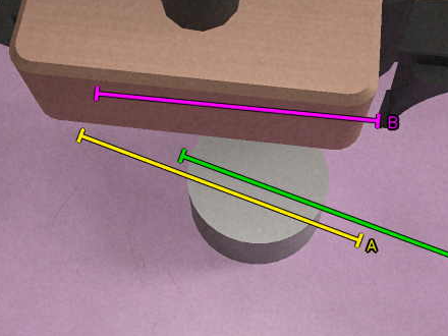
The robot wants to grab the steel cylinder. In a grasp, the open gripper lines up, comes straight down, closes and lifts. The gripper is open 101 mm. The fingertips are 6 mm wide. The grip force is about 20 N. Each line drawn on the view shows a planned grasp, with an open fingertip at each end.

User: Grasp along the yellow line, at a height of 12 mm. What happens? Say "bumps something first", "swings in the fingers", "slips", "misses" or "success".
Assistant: success
